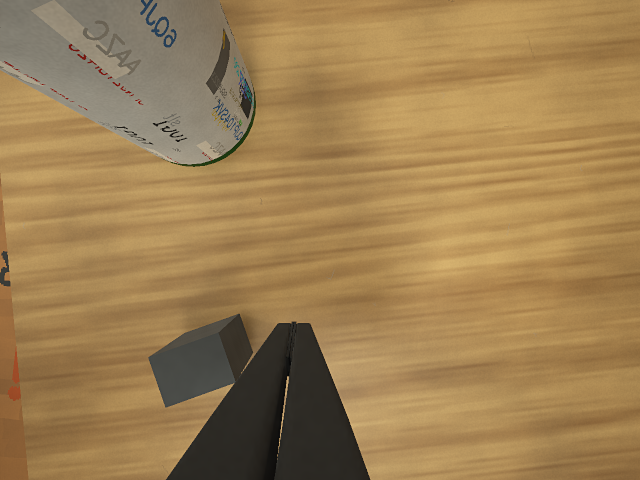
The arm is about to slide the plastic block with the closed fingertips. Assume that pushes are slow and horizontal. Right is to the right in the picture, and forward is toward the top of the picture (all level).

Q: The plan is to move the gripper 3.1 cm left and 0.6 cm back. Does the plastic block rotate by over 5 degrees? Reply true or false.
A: true

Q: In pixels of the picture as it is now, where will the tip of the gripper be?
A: [221, 343]

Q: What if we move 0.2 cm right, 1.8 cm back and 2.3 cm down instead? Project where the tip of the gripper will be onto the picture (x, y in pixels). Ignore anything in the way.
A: [302, 352]
